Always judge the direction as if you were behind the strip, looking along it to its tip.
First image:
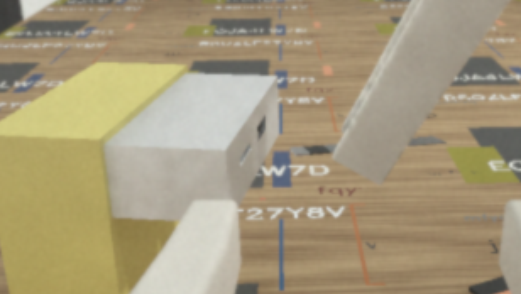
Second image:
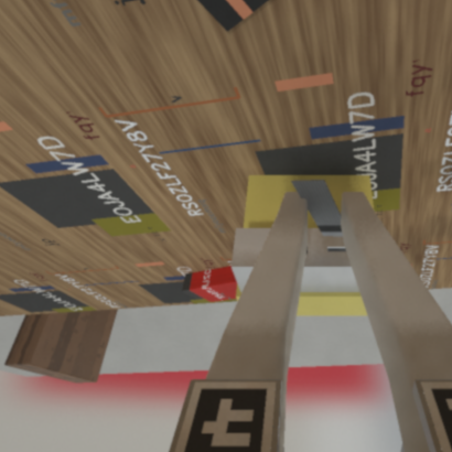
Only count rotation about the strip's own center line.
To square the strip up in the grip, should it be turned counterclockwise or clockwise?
Counterclockwise
